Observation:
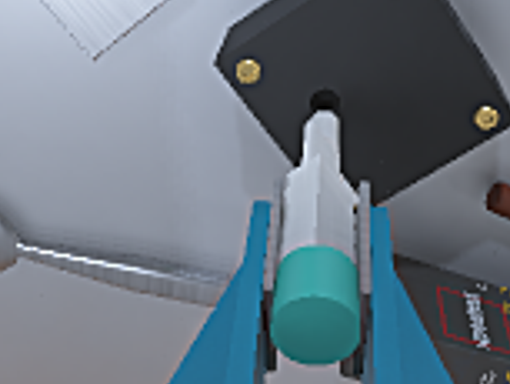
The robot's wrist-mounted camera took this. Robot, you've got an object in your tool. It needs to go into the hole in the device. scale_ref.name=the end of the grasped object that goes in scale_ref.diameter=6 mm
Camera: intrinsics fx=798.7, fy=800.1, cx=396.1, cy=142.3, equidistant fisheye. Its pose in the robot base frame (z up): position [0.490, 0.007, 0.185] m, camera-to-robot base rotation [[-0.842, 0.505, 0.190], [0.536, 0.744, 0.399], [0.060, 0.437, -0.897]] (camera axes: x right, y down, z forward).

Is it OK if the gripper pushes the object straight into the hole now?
Yes. It's lined up and straight, so guide it straight in.

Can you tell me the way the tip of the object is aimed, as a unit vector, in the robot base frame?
[0.00, 0.00, -1.00]

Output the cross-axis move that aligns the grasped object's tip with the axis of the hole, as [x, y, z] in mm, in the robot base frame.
[0.0, 0.0, 0.0]

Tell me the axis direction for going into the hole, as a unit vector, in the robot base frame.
[0.00, 0.00, -1.00]

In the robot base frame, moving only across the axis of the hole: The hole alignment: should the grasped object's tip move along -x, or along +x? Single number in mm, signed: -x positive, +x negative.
0.0

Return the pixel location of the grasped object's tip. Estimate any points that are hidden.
(324, 122)

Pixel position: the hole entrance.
(325, 103)

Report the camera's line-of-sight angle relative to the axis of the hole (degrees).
23.2°

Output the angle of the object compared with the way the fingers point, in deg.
12.6°

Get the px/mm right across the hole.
4.6

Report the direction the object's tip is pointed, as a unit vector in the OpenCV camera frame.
[-0.06, -0.44, 0.90]

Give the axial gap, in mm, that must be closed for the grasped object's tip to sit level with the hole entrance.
9.6 mm

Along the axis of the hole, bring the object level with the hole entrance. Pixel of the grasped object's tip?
(325, 103)

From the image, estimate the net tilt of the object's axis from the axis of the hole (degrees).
0.0°
